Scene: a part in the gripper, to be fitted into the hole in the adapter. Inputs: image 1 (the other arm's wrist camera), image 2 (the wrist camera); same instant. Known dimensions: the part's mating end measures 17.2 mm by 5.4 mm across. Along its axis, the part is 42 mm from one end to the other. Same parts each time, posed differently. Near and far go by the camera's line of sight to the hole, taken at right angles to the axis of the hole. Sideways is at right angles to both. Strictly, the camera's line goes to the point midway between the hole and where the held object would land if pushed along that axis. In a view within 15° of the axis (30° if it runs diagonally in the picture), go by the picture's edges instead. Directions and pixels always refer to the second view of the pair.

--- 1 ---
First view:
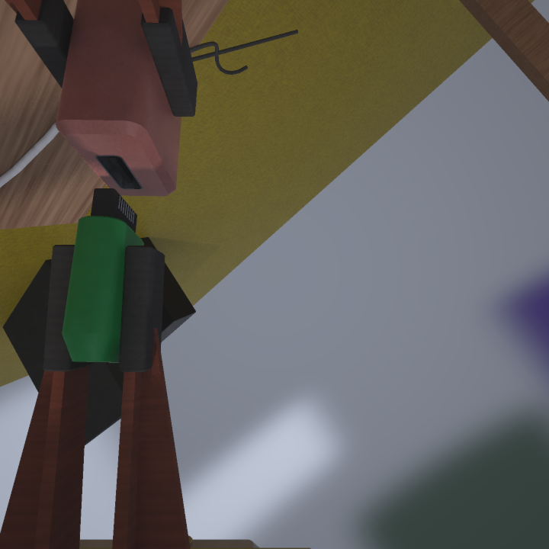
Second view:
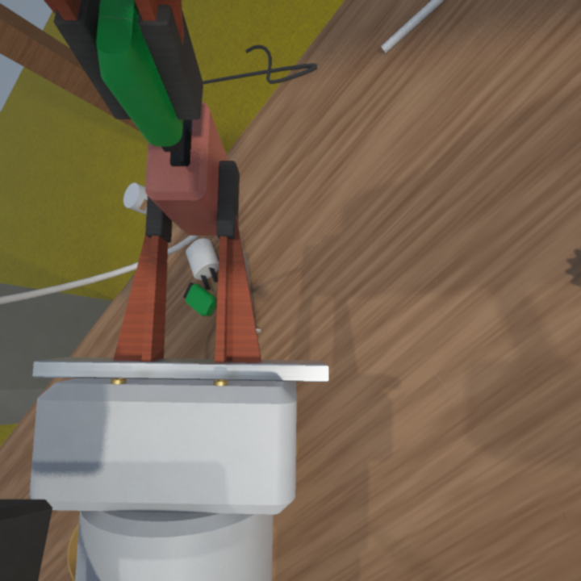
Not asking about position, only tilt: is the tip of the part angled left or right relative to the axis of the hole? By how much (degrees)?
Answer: 0°
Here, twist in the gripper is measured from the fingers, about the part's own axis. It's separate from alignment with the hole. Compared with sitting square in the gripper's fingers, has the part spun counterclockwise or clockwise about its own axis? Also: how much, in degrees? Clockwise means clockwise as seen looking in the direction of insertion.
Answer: 0°
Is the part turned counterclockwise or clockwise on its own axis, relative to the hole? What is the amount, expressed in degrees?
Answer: 0°
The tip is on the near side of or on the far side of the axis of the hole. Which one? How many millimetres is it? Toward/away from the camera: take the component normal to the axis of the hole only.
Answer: 0 mm
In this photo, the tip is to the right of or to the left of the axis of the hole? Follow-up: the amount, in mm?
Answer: 0 mm

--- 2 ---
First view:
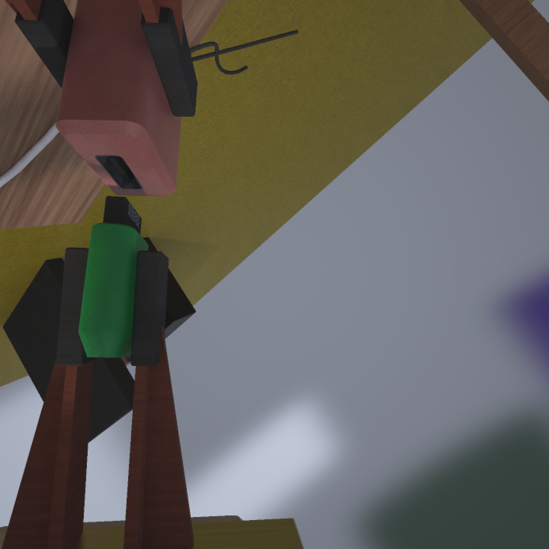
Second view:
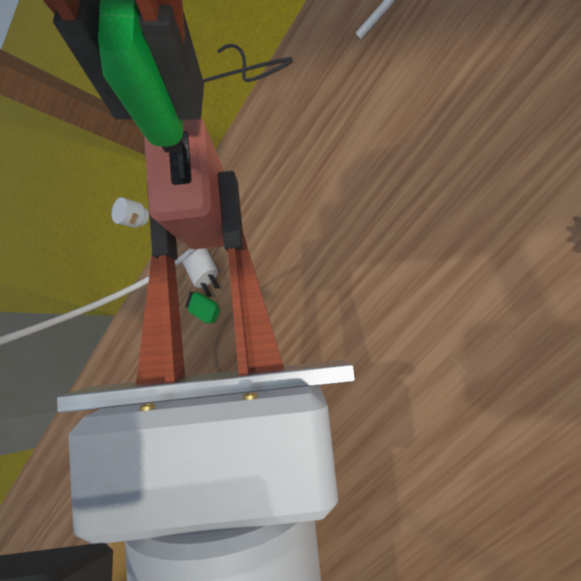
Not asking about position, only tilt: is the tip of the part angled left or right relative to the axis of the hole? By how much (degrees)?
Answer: Left, 1°
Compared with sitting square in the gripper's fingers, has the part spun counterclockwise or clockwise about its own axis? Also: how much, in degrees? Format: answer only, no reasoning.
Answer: Counterclockwise, 3°
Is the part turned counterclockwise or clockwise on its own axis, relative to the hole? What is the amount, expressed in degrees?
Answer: Clockwise, 4°
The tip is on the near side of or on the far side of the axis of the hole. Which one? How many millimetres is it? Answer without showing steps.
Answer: Far side, 6 mm
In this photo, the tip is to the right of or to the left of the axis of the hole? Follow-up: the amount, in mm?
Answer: Right, 3 mm

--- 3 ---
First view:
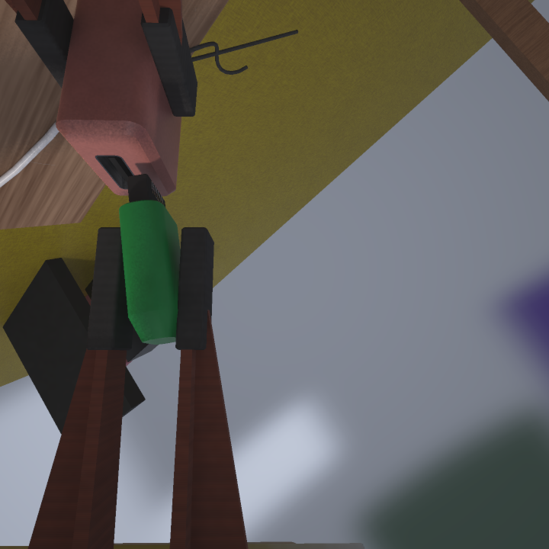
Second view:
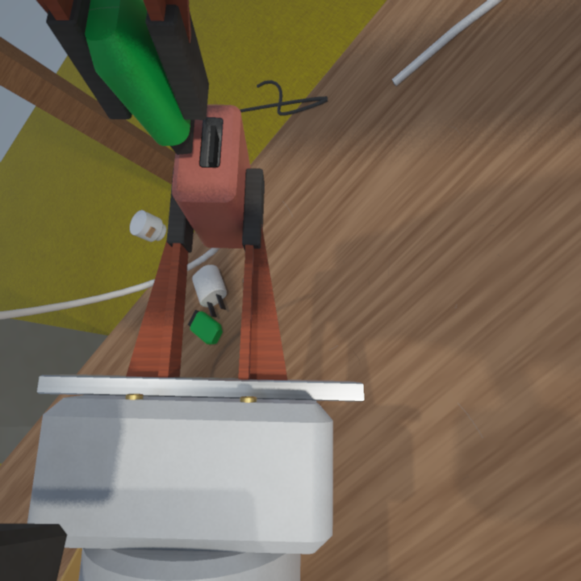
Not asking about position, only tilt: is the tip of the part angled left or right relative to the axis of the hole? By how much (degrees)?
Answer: Right, 10°
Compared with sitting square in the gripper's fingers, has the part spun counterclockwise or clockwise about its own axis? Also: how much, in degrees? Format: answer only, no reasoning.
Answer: 0°
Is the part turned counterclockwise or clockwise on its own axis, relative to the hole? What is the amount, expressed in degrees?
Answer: Counterclockwise, 1°
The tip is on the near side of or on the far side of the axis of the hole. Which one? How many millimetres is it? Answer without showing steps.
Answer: Far side, 4 mm
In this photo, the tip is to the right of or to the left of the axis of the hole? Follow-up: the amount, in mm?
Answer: Left, 6 mm
